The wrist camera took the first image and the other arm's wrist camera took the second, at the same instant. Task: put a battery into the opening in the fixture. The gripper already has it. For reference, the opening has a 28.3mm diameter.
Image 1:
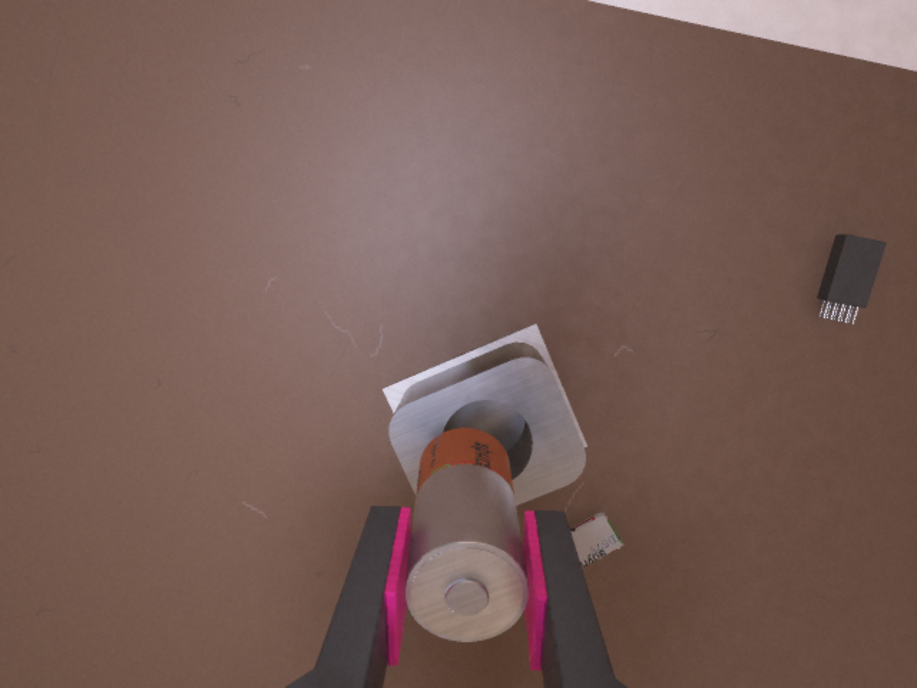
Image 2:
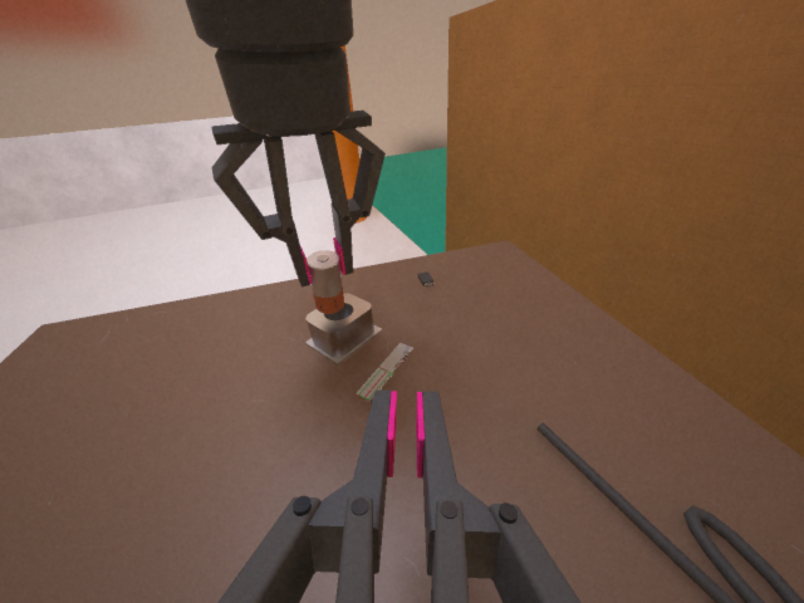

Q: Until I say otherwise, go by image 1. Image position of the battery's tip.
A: (464, 467)
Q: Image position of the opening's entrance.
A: (486, 444)
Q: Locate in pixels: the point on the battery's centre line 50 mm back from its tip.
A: (466, 594)
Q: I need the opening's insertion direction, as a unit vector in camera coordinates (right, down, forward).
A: [0.02, -0.16, 0.99]
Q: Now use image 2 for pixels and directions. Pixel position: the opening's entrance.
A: (338, 311)
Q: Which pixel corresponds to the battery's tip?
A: (330, 304)
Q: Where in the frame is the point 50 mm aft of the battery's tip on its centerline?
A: (322, 259)
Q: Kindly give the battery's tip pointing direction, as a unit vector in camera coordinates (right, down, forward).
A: [-0.04, 0.73, 0.68]
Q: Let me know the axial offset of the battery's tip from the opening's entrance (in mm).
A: 12.7 mm
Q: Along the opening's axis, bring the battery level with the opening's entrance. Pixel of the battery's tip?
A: (332, 315)
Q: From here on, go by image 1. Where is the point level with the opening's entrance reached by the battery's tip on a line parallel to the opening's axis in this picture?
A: (465, 452)
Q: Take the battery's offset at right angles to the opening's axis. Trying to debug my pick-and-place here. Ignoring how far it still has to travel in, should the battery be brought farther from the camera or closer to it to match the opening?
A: Closer
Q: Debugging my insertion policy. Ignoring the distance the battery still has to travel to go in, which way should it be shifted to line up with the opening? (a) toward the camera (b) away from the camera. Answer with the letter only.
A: a
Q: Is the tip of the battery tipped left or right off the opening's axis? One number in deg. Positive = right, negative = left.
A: -1
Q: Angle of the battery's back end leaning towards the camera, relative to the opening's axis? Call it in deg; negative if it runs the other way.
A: -10
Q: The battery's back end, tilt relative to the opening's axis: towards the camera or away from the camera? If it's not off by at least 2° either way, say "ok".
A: away
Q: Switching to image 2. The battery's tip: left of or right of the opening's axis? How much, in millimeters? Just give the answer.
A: left, 6.1 mm
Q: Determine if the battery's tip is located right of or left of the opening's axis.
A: left
